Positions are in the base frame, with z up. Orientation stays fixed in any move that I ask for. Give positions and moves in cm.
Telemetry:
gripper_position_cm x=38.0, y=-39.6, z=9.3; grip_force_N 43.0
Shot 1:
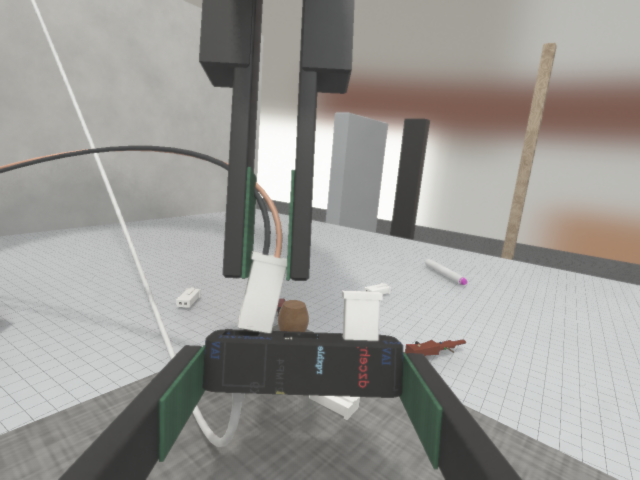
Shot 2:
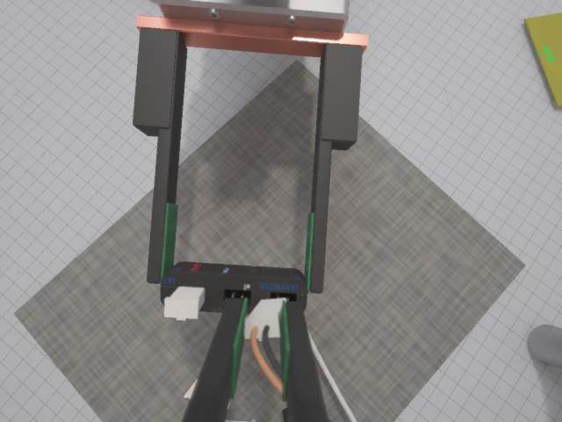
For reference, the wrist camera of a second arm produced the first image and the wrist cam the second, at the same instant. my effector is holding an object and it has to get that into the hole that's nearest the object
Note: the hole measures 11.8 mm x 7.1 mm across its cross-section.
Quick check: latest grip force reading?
43.0 N
